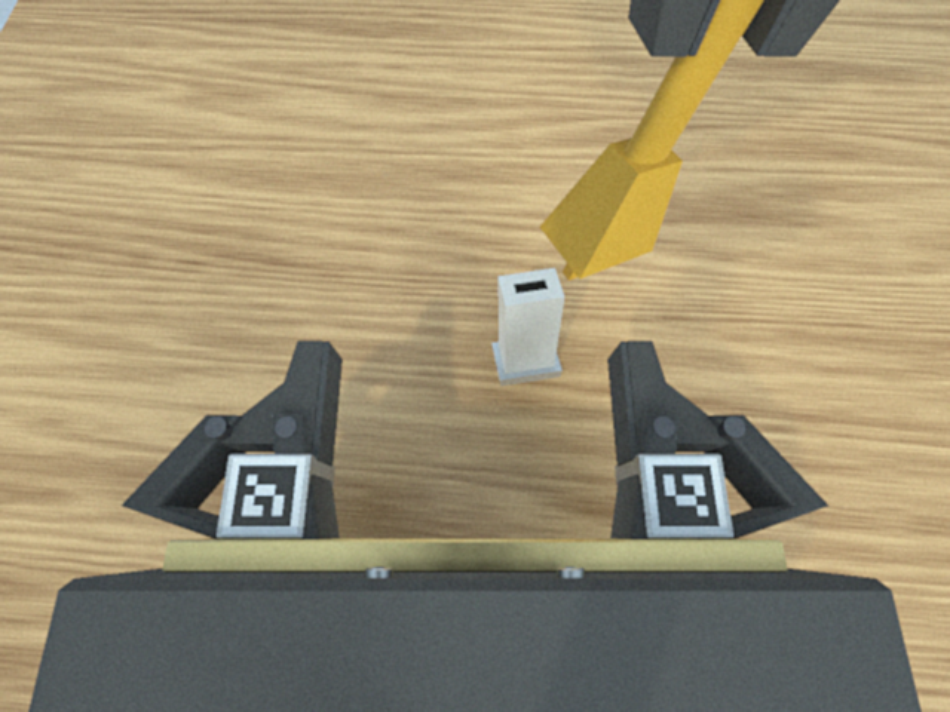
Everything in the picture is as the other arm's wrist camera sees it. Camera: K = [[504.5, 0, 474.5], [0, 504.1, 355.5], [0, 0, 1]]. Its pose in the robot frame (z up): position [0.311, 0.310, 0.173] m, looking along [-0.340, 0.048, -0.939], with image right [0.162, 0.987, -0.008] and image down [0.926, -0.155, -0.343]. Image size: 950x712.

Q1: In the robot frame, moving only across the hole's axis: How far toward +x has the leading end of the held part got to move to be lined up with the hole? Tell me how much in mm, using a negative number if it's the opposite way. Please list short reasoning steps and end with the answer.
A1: Move to the right ≈ -12.6 mm, along [0.31, 0.95, 0.08]
Move further from the camera ≈ 4.7 mm, along [-0.92, 0.32, -0.23]
x: -12.6 × 0.31 + 4.7 × -0.92 = -8.2 mm
Final answer: -8.2
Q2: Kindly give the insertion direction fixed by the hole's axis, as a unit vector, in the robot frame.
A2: [0.24, 0.00, -0.97]
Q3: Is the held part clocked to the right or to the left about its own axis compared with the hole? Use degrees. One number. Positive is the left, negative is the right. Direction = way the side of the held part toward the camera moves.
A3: -22
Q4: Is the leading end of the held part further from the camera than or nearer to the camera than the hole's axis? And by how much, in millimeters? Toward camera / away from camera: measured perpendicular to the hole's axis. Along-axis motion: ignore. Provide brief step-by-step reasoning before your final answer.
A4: Tip at (577, 272), hole at (530, 286)
Gap along the axis ≈ 12.8 mm
Pushed straight in, it lands at (572, 302)
Its miss has a component of 12.1 px nearer to the camera
Scale that way ≈ 2.57 px/mm
Offset = 12.1 / 2.57 = 4.7 mm
Final answer: Nearer, 4.7 mm
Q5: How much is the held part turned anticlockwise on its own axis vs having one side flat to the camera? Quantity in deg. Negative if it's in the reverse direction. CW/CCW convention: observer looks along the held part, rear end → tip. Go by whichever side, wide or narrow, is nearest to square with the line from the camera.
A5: -31
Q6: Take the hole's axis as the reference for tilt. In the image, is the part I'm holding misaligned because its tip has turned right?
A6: No
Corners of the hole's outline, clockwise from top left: (514, 284), (544, 280), (547, 288), (516, 293)
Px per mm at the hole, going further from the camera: 2.5
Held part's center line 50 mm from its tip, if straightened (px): (609, 87)
